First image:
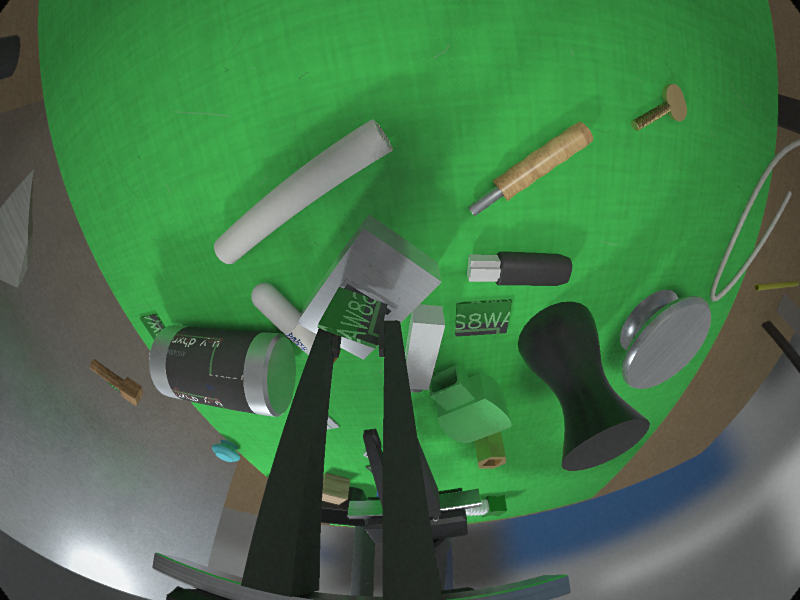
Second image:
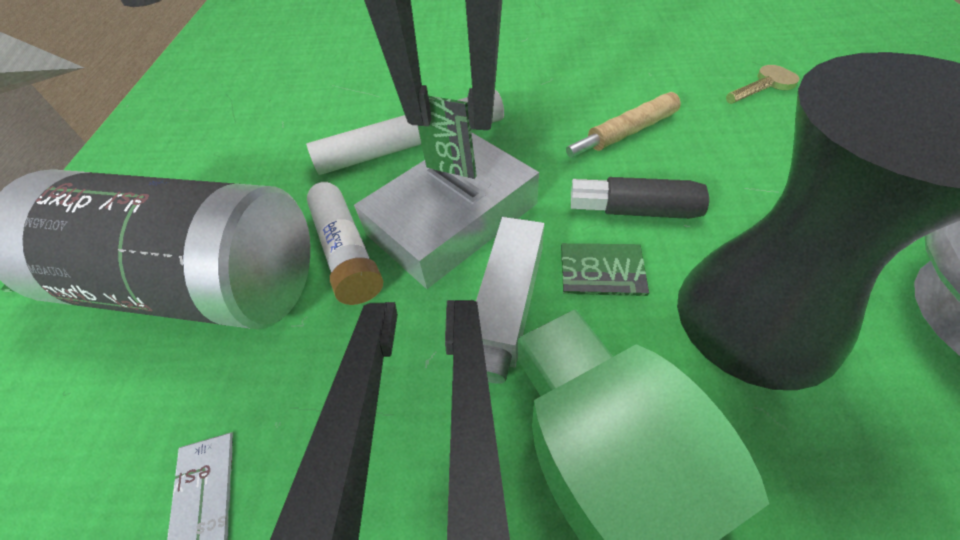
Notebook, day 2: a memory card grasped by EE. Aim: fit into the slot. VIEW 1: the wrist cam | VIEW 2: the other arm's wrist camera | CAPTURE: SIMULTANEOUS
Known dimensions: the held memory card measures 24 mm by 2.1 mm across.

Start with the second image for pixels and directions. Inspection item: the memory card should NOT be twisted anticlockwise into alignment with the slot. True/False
True

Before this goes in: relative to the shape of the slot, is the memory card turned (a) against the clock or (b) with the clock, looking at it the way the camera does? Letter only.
a

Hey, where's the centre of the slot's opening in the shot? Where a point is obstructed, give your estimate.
(455, 181)

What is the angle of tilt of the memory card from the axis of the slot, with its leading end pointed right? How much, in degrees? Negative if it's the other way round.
1

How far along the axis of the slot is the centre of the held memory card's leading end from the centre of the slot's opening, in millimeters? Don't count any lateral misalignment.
2.1 mm

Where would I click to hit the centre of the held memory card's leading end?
(451, 172)

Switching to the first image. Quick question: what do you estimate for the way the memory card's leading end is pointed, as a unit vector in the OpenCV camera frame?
[0.08, -0.47, 0.88]

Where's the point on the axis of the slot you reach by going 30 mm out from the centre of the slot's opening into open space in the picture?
(360, 343)

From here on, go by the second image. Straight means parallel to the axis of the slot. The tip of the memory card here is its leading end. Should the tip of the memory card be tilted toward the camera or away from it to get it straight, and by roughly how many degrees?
Away from the camera, 8°

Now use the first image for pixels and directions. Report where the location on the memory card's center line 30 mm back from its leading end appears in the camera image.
(348, 333)

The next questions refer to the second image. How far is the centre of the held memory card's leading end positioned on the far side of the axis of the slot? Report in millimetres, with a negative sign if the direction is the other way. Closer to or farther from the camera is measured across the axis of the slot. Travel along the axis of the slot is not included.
3.5

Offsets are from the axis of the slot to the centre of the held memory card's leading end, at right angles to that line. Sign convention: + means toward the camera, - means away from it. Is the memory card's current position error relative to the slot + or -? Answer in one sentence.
The error is -.

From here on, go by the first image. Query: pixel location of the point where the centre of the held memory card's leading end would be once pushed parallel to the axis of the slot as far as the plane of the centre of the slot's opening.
(363, 294)

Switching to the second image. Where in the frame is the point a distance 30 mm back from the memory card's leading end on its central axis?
(439, 103)

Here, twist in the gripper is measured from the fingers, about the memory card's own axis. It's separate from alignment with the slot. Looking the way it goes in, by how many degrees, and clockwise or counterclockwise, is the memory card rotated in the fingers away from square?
It's rotated 22° clockwise away from square.

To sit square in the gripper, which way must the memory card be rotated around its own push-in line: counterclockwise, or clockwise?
It must be rotated counterclockwise, by 22 degrees.

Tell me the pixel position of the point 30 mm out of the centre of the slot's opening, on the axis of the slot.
(446, 118)

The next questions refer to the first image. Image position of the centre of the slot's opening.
(368, 300)

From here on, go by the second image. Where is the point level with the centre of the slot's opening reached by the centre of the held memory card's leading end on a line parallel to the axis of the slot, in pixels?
(451, 176)

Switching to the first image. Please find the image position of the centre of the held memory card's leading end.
(362, 297)
